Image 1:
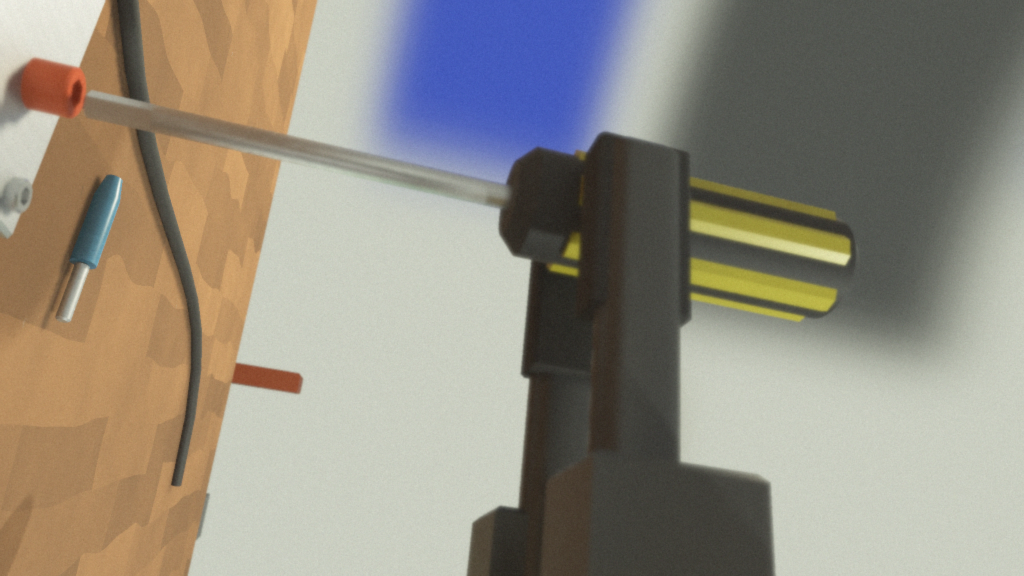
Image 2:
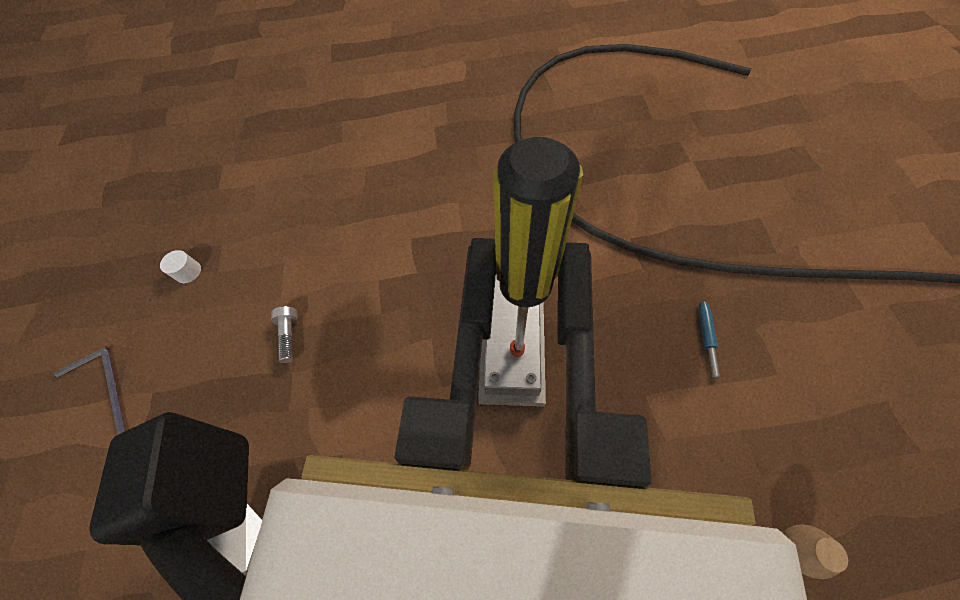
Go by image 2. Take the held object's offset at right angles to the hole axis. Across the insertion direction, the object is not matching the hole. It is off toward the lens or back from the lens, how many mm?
Toward the lens, 1 mm.

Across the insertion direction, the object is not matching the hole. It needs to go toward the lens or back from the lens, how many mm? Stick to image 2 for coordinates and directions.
Back from the lens, 1 mm.

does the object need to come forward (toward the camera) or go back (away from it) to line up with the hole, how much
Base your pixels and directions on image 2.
back, 1 mm

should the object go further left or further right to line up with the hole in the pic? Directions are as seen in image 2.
further left
